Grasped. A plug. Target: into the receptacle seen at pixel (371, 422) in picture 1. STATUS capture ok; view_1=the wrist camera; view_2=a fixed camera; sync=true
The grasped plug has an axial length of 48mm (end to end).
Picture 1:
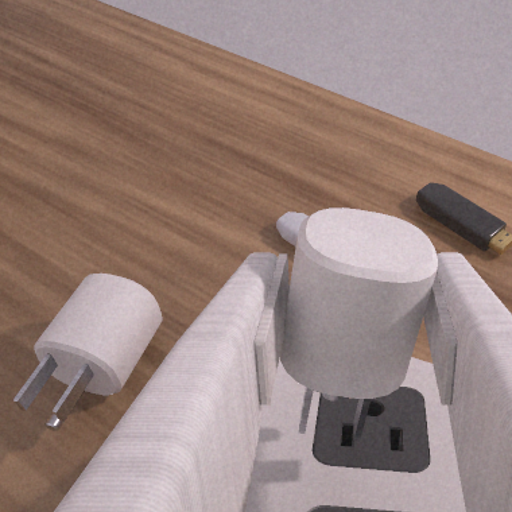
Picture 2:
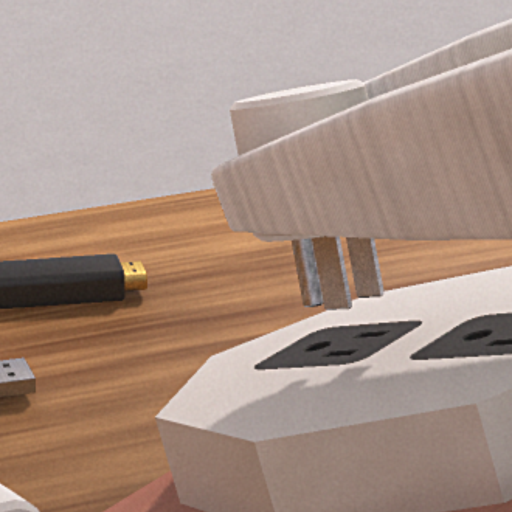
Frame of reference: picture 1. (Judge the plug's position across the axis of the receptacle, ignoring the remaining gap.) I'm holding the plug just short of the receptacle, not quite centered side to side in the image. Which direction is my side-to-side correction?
Rightward.
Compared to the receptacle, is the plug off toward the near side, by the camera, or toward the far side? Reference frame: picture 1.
Toward the near side, 11.9 mm.
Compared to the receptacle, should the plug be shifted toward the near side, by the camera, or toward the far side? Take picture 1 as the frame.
Toward the far side, 11.9 mm.
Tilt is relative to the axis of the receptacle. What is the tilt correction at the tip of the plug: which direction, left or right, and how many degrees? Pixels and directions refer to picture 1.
Right, 7°
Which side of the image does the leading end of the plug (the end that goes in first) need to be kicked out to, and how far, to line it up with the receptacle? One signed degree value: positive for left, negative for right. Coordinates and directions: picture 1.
-7°
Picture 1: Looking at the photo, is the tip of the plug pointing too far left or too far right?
It's pointing too far left.
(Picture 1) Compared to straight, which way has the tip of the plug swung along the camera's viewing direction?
Away from the camera
